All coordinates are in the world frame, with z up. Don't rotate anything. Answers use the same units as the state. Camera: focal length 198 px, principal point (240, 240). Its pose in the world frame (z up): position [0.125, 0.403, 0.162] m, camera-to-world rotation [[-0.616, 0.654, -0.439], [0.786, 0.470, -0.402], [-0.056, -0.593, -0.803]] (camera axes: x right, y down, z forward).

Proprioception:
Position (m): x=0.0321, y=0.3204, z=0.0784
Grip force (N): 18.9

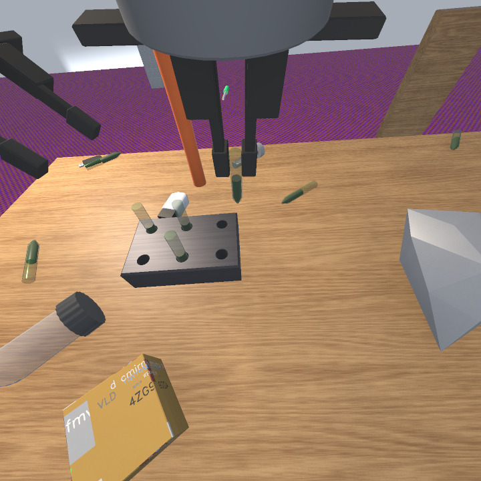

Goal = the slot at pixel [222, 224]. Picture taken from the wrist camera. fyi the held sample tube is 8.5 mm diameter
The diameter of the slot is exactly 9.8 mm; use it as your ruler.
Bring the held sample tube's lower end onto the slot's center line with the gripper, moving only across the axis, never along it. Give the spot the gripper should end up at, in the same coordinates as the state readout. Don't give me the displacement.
x=0.0507, y=0.3155, z=0.0784
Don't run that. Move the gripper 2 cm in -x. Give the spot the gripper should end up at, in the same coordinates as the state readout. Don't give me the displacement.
x=0.0121, y=0.3204, z=0.0784
